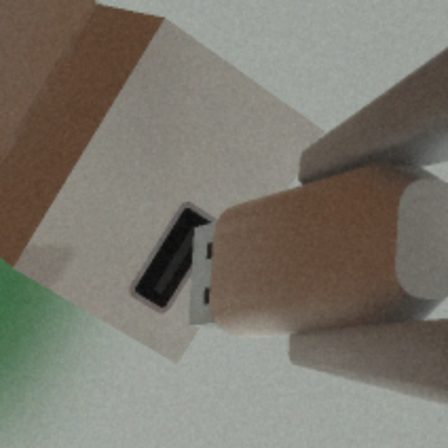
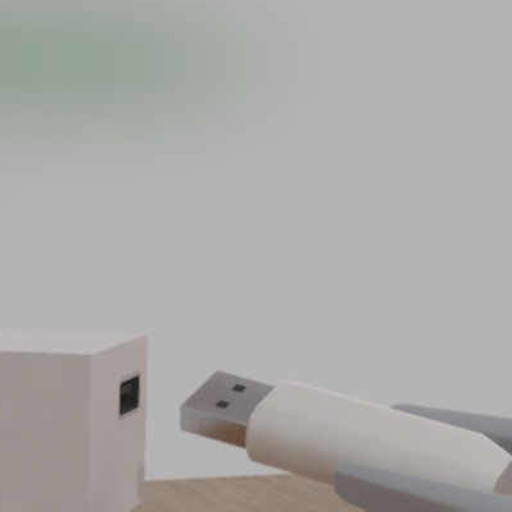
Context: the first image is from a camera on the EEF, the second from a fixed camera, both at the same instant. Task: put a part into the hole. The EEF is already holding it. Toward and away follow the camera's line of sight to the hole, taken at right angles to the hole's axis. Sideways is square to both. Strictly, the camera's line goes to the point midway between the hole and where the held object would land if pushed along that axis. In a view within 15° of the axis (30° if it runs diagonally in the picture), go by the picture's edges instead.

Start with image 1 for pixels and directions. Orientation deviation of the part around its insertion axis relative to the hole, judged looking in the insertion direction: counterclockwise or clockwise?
counterclockwise
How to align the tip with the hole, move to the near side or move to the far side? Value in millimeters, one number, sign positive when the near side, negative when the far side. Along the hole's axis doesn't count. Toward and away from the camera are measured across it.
0
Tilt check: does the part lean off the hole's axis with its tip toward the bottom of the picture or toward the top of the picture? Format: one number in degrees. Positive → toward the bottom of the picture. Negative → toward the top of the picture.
+14
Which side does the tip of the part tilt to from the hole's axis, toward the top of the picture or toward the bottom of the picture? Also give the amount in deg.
Down, 14°
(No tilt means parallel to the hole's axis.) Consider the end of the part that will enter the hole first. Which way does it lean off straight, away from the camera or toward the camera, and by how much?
Away from the camera, 11°
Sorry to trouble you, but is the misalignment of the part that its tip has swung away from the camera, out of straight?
Yes
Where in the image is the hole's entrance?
(174, 258)
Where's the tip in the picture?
(208, 278)
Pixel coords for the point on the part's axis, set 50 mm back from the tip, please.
(424, 240)
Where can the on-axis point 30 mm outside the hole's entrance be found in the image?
(279, 321)
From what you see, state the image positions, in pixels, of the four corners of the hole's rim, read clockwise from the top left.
(185, 205), (216, 225), (163, 309), (132, 290)
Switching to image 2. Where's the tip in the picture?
(198, 399)
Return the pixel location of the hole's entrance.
(129, 395)
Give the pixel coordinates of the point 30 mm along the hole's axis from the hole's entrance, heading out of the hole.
(319, 403)
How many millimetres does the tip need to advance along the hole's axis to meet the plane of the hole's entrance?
11 mm
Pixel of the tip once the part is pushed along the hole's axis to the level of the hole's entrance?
(129, 396)
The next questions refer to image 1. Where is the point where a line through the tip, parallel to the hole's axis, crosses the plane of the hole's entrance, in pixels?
(173, 257)
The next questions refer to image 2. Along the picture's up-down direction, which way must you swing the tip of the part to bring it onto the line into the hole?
Downward
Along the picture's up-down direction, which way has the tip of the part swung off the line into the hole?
Upward
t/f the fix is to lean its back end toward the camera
false
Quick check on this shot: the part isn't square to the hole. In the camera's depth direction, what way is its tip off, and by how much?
Away from the camera, 13°
